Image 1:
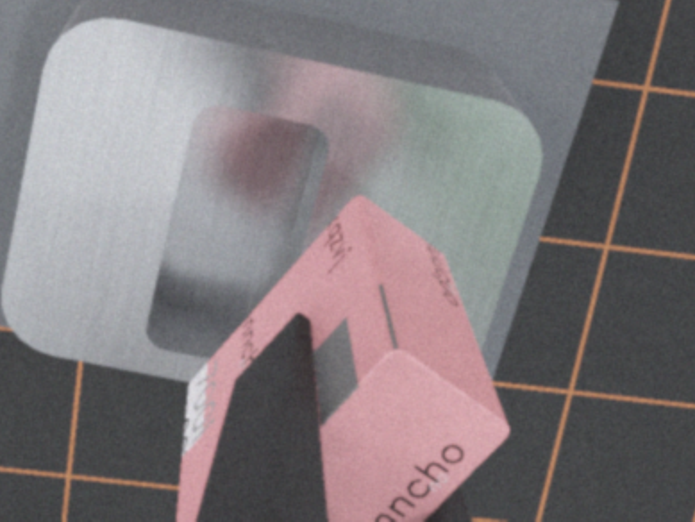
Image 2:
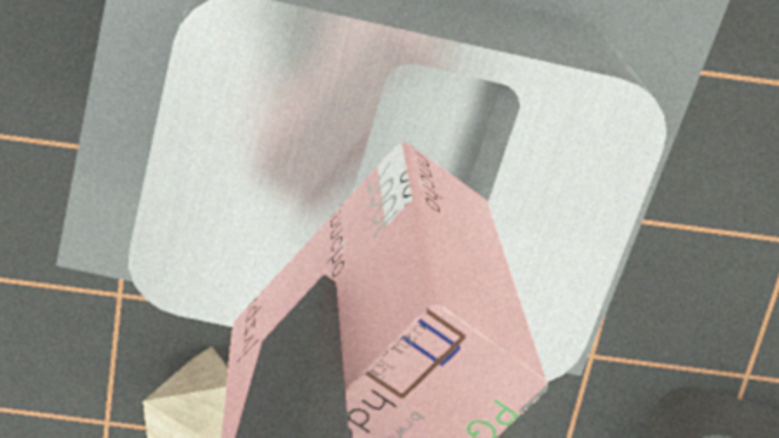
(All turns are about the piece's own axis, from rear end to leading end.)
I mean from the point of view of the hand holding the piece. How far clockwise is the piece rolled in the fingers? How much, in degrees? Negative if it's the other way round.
0
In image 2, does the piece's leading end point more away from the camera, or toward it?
Away
